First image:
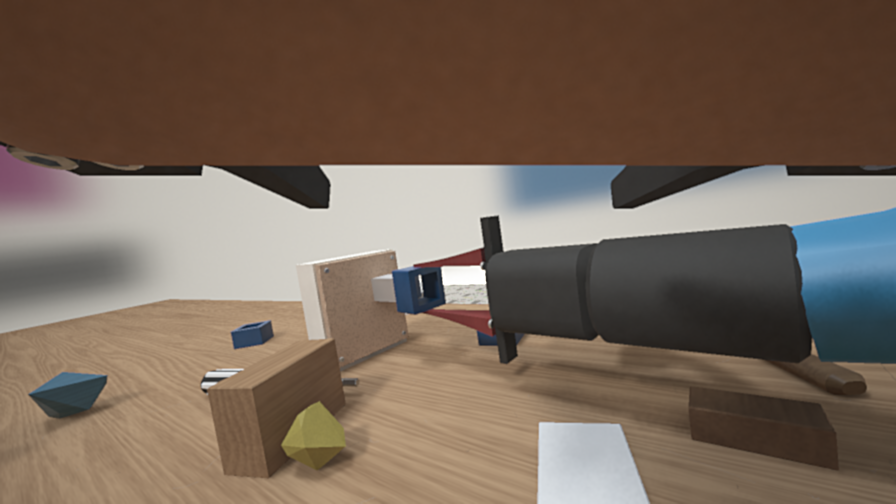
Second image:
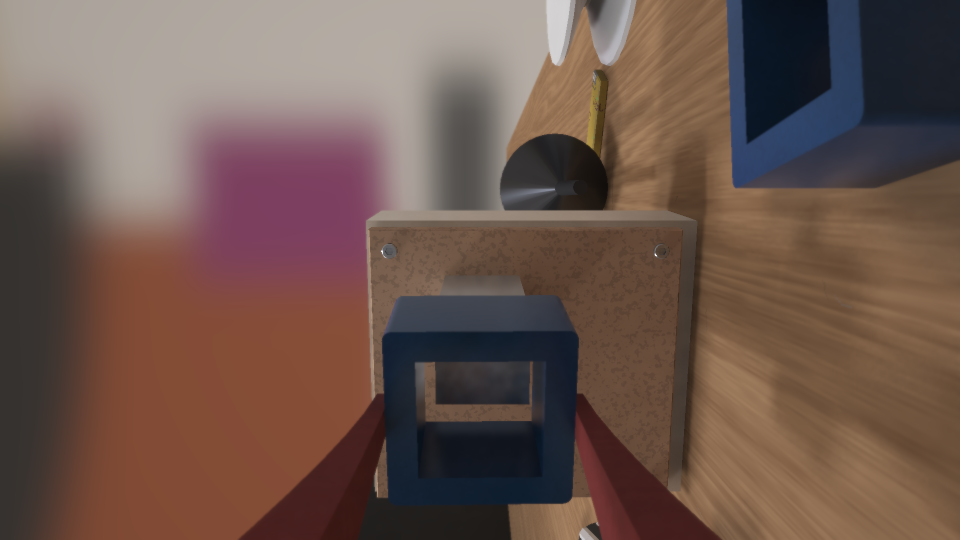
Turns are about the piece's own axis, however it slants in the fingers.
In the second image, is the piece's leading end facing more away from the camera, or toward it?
away
